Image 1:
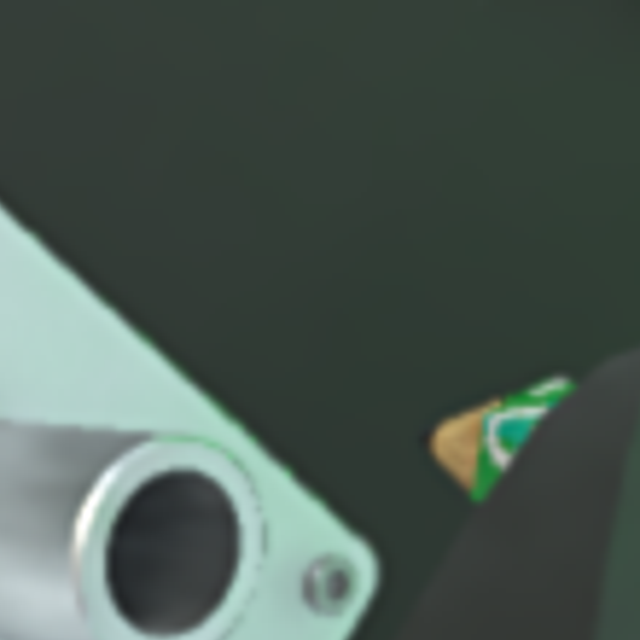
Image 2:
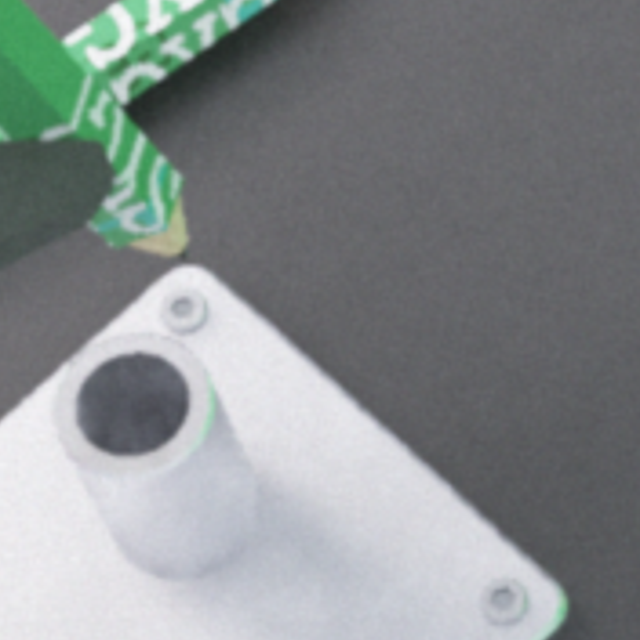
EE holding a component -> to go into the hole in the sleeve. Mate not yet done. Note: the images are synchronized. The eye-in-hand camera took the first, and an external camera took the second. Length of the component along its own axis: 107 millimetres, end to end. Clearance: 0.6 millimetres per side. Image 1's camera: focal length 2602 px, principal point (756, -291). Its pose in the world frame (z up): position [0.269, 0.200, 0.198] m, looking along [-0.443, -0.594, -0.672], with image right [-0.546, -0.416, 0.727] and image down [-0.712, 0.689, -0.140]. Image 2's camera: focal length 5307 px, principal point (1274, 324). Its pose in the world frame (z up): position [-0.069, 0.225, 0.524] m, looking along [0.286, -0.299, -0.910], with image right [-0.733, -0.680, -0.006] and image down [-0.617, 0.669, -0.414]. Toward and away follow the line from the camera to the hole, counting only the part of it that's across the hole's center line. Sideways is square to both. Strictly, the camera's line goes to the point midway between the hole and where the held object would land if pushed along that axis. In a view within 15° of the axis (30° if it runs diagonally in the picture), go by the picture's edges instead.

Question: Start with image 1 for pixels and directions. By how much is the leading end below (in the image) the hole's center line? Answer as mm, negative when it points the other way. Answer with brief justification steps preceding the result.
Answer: Leading end at (427, 437), hole at (174, 552)
Gap along the axis ≈ 19.2 mm
Pushed straight in, it lands at (263, 425)
Its miss has a component of 135.8 px toward the top of the picture
Scale that way ≈ 14.22 px/mm
Offset = 135.8 / 14.22 = 9.5 mm
So: -9.5

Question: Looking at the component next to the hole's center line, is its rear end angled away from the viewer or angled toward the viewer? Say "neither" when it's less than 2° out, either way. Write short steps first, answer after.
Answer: Leading end at (427, 437)
10 mm back along its center line: (502, 454)
If it were straight, that would be at (521, 444)
The difference has a component of 16.3 px toward the viewer
At about 11.09 px/mm, that's 16.3 / 11.09 = 1.5 mm
Its rear end leans asin(1.5 / 10) = 9° that way, so its leading end points away from the viewer
So: Toward

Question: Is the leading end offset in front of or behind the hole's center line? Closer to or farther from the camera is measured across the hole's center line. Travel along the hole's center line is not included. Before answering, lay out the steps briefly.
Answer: Image 1: leading end at (427, 437), hole at (174, 552)
Image 2: leading end at (183, 254), hole at (132, 404)
Let g be the gap along the axis, d the offset away from image 1's camera, and s the offset downward in image 1
s ≈ -9.5 mm
In image 1 it looks 15.7 mm out along the axis: 0.57 g + 0.82 d + 0.03 s = 15.7
In image 2 it looks 11.1 mm out along the axis: 0.45 g - 0.61 d - 0.66 s = 11.1
Solving: g = 19.1 mm, d = 6.2 mm
So: Behind

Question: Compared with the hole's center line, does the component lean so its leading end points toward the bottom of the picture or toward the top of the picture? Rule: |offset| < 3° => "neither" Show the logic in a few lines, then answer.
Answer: Leading end at (427, 437)
10 mm back along its center line: (502, 454)
If it were straight, that would be at (521, 444)
The difference has a component of 11.7 px toward the bottom of the picture
At about 15.43 px/mm, that's 11.7 / 15.43 = 0.8 mm
Its rear end leans asin(0.8 / 10) = 5° that way, so its leading end points toward the top of the picture
So: Up
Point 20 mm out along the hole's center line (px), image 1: (345, 575)
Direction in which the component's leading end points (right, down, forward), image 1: [-0.61, 0.11, 0.78]
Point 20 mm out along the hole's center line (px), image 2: (91, 323)
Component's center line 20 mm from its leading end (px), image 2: (109, 174)
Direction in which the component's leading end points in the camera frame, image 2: [0.17, 0.37, 0.91]
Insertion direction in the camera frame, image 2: [0.01, 0.41, 0.91]
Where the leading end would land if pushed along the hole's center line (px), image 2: (220, 334)
